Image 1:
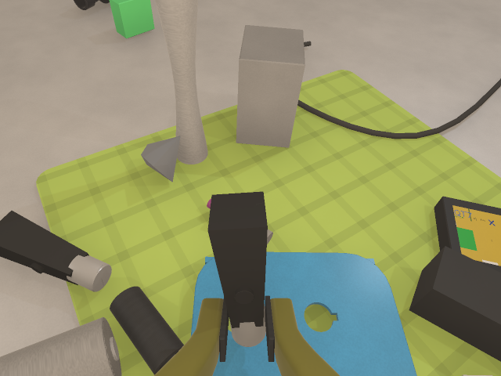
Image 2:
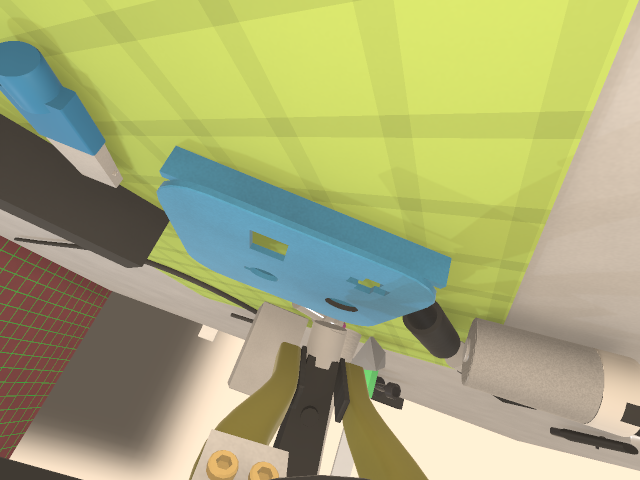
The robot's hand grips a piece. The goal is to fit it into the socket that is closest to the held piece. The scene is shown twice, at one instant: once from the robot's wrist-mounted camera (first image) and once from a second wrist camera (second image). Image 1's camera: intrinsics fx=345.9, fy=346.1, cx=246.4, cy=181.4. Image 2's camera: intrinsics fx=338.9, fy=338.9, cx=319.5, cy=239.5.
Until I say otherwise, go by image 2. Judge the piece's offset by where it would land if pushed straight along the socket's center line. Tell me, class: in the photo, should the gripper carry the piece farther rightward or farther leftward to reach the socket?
It should carry it farther rightward.
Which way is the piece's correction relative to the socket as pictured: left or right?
Right
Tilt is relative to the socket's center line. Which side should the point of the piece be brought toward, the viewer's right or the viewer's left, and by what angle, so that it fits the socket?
The viewer's right, 2.7°
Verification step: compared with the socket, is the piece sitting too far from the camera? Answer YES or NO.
NO
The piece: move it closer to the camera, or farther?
Farther
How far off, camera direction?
10 mm too close to the camera.
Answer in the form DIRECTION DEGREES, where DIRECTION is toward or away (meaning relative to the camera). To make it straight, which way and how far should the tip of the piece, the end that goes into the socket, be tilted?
away 18.6
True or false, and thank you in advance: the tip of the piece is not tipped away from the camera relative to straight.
True
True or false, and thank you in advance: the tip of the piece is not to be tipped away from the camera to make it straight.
False
